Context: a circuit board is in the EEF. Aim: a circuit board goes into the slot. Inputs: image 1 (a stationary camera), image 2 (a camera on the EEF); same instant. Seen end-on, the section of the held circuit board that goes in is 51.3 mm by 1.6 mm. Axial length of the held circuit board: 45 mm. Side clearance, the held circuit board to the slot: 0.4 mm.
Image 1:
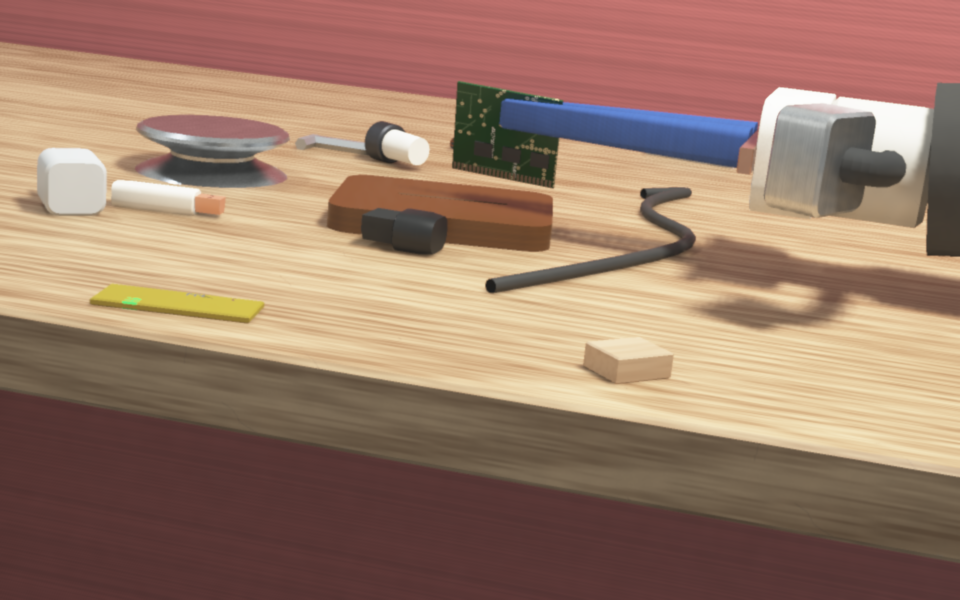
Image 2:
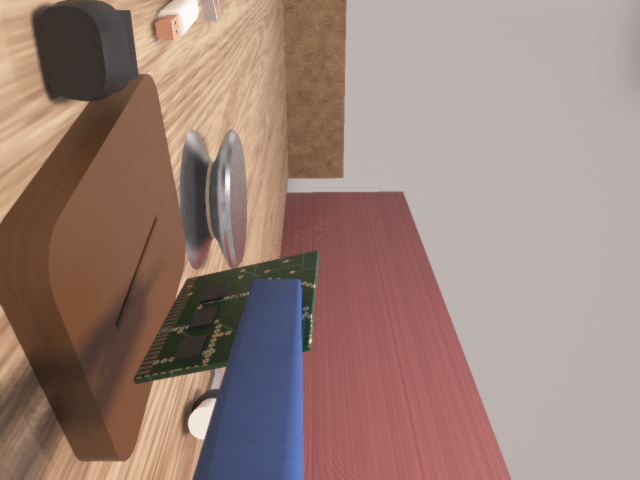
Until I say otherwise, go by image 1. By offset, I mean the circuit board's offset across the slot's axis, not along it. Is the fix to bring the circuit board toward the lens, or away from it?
Toward the lens, 1.5 mm.
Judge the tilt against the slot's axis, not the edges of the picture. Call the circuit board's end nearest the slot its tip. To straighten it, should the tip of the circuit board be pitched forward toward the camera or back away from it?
The tip should be pitched forward toward the camera.
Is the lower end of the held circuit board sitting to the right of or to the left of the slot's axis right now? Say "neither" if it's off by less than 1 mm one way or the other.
right
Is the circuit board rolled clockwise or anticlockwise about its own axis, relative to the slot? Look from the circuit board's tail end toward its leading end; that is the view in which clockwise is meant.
clockwise
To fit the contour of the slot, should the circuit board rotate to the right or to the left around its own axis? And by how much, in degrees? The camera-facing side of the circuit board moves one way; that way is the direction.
right, 14 degrees
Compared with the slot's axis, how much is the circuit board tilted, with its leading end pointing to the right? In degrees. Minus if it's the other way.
+1
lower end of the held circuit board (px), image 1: (502, 178)
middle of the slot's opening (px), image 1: (452, 198)
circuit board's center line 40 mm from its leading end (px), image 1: (509, 100)
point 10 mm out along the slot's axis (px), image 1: (454, 178)
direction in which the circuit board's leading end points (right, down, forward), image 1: [-0.07, 0.86, 0.50]
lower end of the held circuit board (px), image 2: (164, 324)
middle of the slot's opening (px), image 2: (139, 265)
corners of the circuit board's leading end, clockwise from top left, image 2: (185, 279), (187, 283), (135, 382), (133, 377)
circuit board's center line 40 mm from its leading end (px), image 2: (298, 296)
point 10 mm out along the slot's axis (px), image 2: (171, 265)
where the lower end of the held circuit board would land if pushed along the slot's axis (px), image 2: (122, 324)
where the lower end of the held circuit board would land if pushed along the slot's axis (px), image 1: (500, 202)
